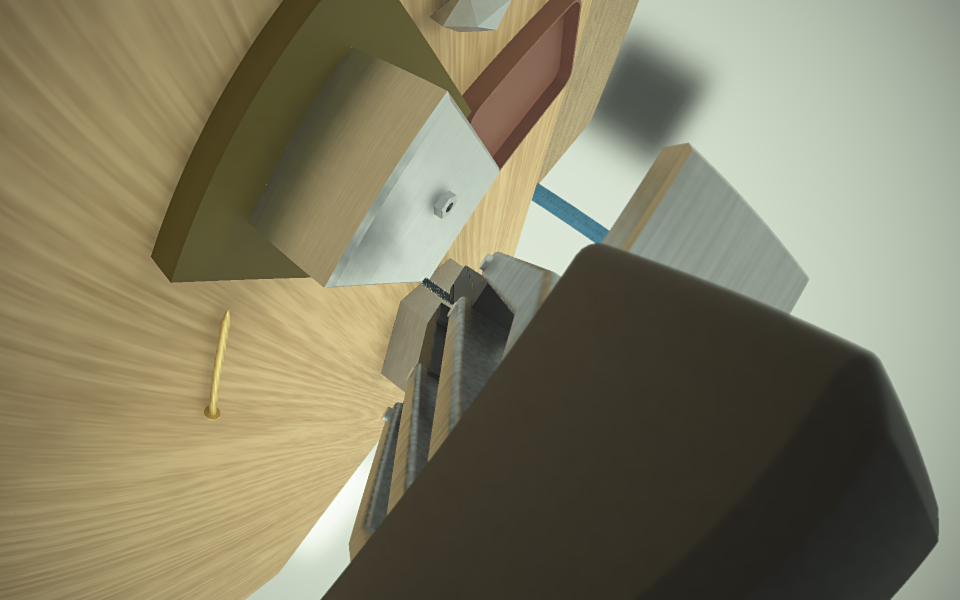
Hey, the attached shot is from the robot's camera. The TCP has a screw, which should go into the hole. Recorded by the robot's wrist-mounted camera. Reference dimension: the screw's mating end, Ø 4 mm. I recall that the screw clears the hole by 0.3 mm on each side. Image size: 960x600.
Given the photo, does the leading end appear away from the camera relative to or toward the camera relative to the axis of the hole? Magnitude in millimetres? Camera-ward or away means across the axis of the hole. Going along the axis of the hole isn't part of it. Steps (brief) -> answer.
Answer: Leading end at (423, 280), hole at (449, 207)
Gap along the axis ≈ 4.1 mm
Pushed straight in, it lands at (416, 275)
Its miss has a component of 11.0 px away from the camera
Scale that way ≈ 0.77 px/mm
Offset = 11.0 / 0.77 = 14.3 mm
=> away, 14.3 mm
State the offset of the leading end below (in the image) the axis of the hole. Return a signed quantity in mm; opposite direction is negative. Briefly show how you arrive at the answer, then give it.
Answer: Leading end at (423, 280), hole at (449, 207)
Gap along the axis ≈ 4.1 mm
Pushed straight in, it lands at (416, 275)
Its miss has a component of 74.7 px down in the image
Scale that way ≈ 2.53 px/mm
Offset = 74.7 / 2.53 = 29.5 mm
=> 29.5
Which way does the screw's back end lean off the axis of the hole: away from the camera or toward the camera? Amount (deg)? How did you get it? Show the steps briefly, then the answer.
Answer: Leading end at (423, 280)
10 mm back along its center line: (443, 294)
If it were straight, that would be at (442, 294)
The difference has a component of 0.2 px away from the camera
At about 0.57 px/mm, that's 0.2 / 0.57 = 0.4 mm
Its back end leans asin(0.4 / 10) = 2° that way, so its leading end points toward the camera
=> away, 2°
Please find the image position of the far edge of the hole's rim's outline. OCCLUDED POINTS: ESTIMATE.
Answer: (450, 209)
